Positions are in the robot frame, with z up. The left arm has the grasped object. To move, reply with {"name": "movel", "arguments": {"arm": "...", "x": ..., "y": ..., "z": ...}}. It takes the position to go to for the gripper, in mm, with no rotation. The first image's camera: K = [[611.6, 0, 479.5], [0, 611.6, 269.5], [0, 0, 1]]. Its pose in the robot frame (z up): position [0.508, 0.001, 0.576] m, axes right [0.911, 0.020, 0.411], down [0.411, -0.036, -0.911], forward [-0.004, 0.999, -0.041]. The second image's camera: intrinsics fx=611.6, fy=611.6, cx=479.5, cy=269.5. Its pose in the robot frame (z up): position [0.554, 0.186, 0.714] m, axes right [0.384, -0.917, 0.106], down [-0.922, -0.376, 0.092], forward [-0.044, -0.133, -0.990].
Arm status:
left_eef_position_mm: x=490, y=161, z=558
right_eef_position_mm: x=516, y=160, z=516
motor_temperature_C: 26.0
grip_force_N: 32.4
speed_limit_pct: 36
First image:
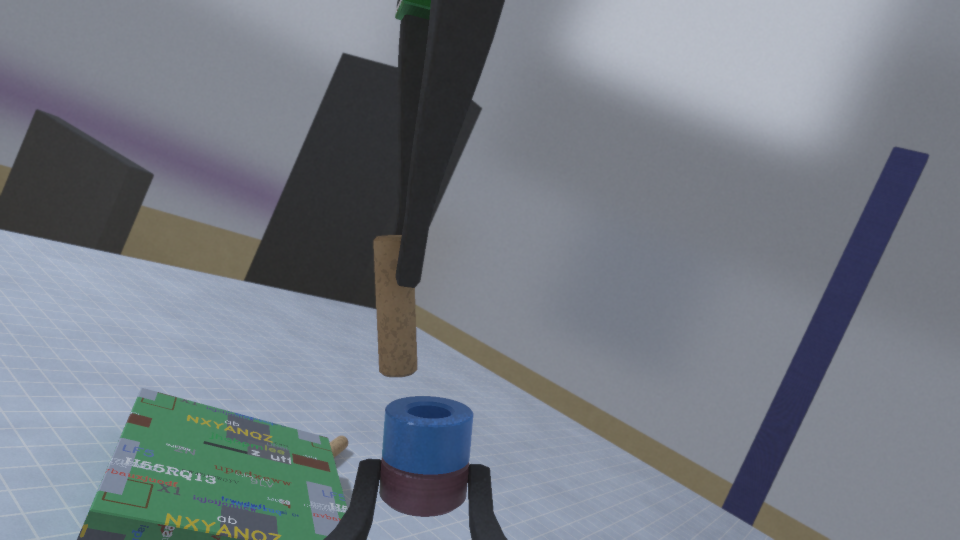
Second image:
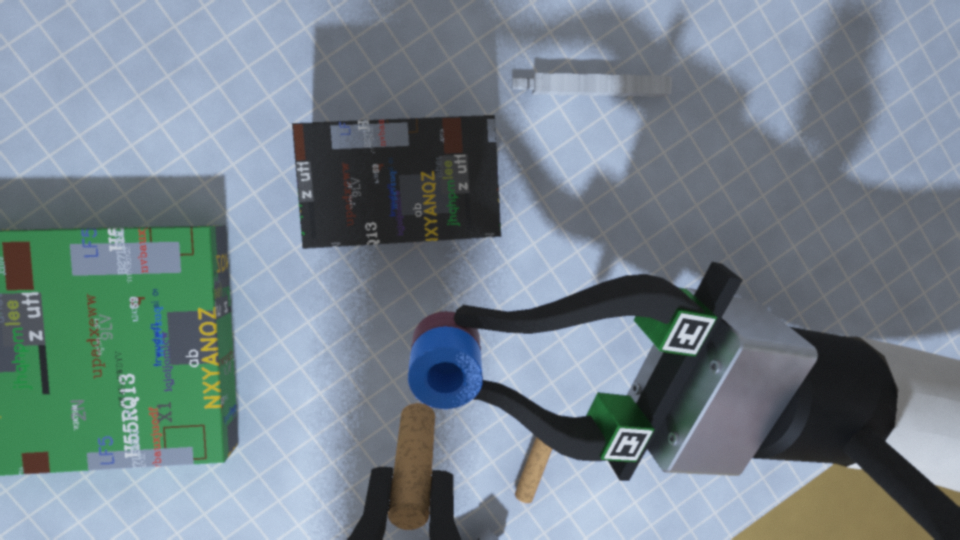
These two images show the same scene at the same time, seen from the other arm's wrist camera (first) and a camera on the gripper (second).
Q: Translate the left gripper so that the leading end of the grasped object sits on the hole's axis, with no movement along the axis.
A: {"name": "movel", "arguments": {"arm": "left", "x": 499, "y": 156, "z": 561}}
